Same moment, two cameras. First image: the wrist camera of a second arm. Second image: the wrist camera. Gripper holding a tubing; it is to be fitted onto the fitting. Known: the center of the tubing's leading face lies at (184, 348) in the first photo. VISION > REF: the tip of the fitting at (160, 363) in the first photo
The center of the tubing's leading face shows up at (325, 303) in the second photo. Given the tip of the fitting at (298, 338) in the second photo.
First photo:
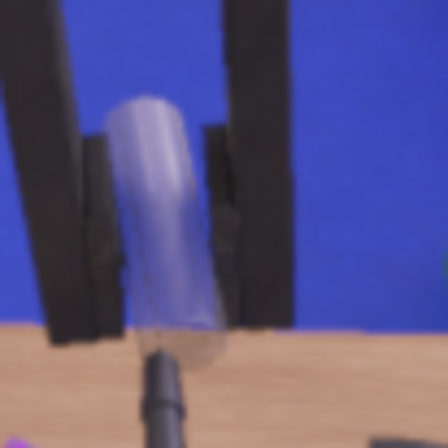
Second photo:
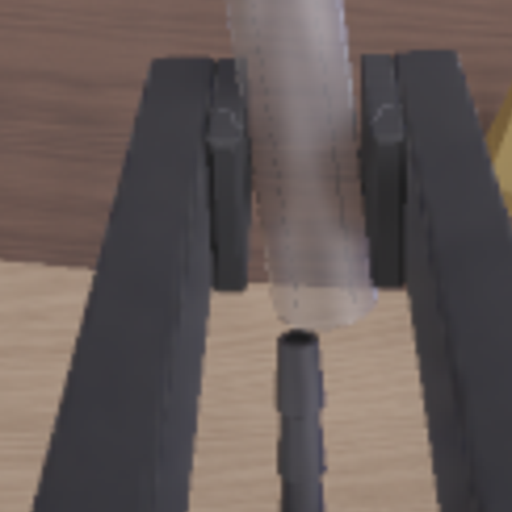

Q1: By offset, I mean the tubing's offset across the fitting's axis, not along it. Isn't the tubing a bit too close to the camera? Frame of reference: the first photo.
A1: No
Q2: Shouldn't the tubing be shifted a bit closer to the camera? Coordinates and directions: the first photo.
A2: Yes
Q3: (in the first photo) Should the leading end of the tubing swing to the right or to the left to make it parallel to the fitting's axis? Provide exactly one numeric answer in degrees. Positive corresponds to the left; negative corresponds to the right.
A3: 6
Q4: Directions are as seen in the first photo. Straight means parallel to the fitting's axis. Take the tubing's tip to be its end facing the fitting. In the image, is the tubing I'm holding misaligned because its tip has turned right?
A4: Yes
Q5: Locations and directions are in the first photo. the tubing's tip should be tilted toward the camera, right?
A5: yes
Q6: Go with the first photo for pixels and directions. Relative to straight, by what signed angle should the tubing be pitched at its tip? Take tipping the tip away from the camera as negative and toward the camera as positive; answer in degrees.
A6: +7°
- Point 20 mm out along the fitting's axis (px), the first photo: (152, 213)
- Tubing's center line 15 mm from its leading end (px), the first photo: (160, 224)
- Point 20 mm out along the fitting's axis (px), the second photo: (291, 102)
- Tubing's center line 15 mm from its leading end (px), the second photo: (302, 138)
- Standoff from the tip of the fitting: 3 mm
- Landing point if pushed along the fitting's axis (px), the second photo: (326, 331)
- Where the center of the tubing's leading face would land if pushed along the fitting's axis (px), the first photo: (186, 369)
